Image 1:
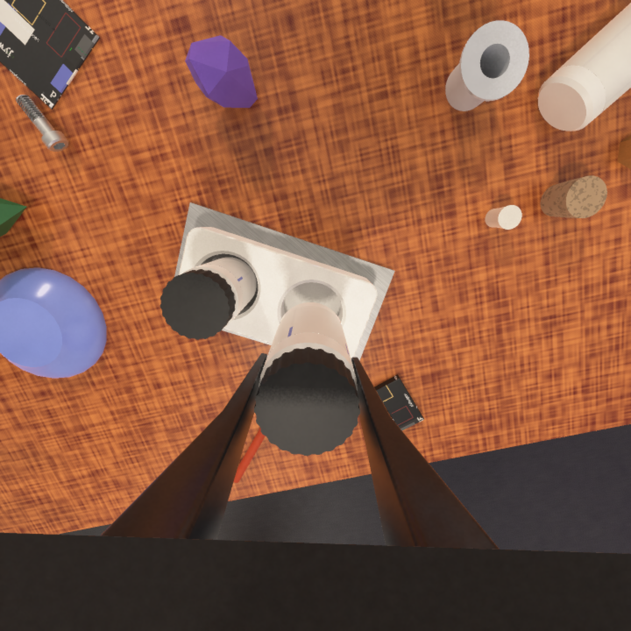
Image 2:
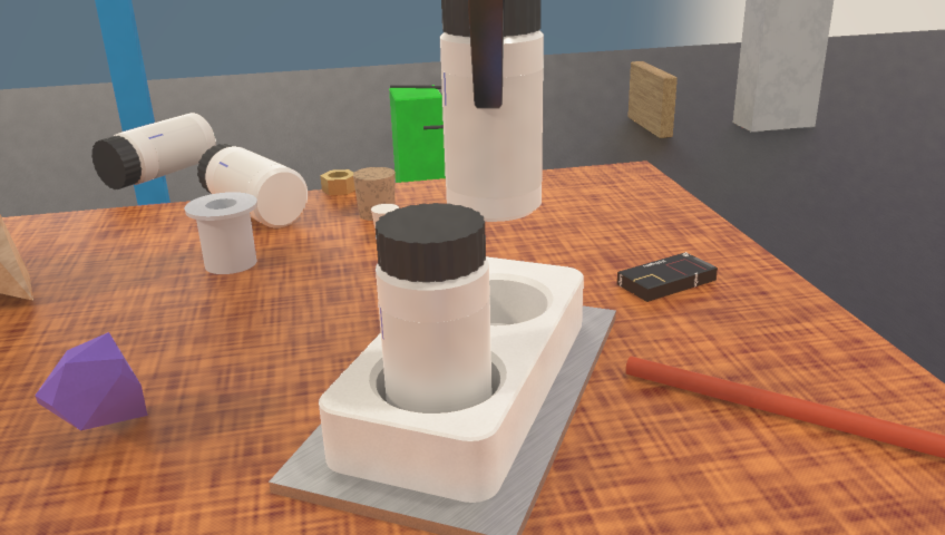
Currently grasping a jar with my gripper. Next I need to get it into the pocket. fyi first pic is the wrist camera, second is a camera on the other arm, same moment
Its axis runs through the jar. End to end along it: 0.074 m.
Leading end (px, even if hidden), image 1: (310, 332)
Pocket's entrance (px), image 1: (311, 313)
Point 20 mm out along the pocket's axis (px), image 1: (311, 323)
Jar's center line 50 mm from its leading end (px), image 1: (308, 375)
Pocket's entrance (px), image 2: (495, 297)
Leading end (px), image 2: (494, 206)
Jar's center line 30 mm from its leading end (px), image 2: (492, 124)
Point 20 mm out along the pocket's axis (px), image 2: (494, 249)
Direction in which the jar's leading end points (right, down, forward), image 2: [0.02, 0.91, 0.41]
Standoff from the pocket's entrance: 36.9 mm
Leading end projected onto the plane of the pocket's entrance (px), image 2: (495, 297)
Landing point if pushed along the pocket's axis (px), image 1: (311, 314)
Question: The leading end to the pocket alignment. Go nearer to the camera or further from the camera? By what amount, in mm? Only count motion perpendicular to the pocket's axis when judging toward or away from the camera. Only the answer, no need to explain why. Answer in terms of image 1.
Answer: Nearer, 0.3 mm
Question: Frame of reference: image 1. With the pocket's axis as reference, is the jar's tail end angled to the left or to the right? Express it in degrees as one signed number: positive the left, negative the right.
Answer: 0
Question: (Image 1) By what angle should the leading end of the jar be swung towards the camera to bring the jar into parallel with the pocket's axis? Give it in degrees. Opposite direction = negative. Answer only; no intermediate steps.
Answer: 0
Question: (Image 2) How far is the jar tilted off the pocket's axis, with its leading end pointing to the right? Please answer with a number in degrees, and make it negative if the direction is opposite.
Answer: 0
